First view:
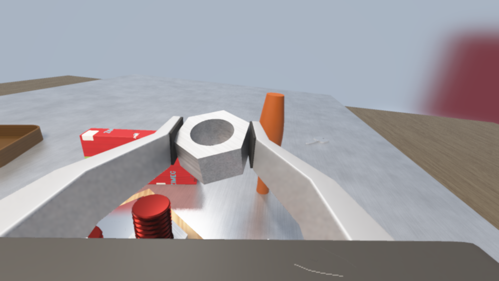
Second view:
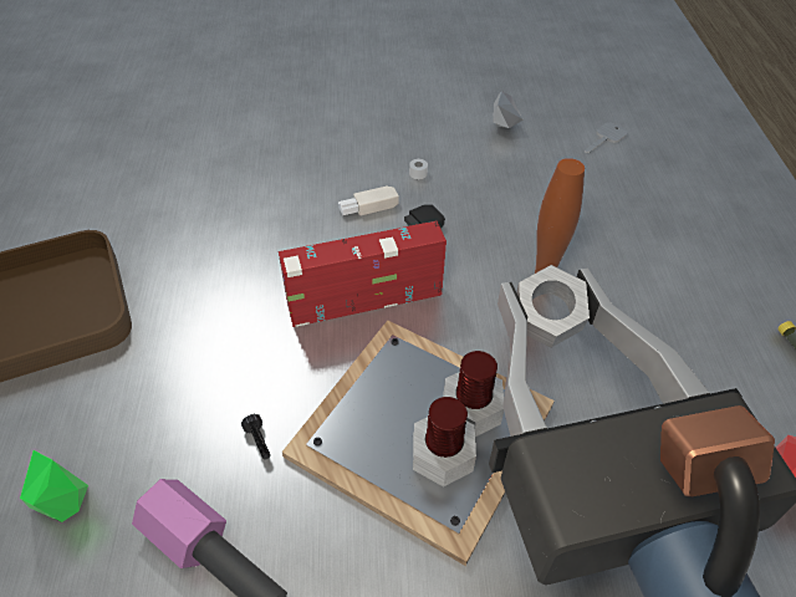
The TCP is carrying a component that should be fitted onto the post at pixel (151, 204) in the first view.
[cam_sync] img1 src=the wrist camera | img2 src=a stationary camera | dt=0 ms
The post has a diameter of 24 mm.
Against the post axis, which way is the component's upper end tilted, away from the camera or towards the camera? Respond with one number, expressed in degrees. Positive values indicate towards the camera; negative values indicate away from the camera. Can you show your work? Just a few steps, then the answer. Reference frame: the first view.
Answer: Lower end at (216, 157)
20 mm back along its center line: (212, 131)
If it were straight, that would be at (217, 126)
The difference has a component of 3.3 px towards the camera
At about 0.66 px/mm, that's 3.3 / 0.66 = 5.0 mm
Its upper end leans asin(5.0 / 20) = 14° that way, so its lower end points away from the camera
Answer: 14
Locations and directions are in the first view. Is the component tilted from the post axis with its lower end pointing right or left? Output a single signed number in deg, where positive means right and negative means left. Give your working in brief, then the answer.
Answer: Lower end at (216, 157)
20 mm back along its center line: (212, 131)
If it were straight, that would be at (217, 126)
The difference has a component of 6.7 px left
At about 1.73 px/mm, that's 6.7 / 1.73 = 3.9 mm
Its upper end leans asin(3.9 / 20) = 11° that way, so its lower end points right
Answer: 11
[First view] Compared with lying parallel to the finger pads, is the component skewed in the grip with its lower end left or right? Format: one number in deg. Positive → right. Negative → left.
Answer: 8
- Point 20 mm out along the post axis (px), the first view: (148, 178)
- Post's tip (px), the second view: (479, 364)
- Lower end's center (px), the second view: (548, 313)
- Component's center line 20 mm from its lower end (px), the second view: (553, 300)
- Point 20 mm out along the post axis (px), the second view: (482, 345)
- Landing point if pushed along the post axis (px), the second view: (538, 348)
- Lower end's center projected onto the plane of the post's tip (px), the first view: (215, 202)
